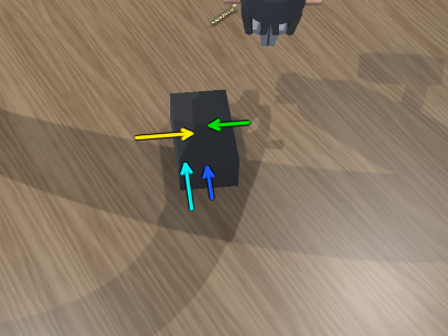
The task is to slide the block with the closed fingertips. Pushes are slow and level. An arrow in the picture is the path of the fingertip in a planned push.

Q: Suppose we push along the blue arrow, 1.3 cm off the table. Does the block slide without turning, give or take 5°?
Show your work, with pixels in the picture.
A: The push goes from (212, 198) to (207, 167).
In the picture, it goes mostly up.
The center of mass is at (203, 138).
The push's line passes through the center of mass.
Pushing up, through the center of mass, slides it with almost no turn.
Answer: Yes
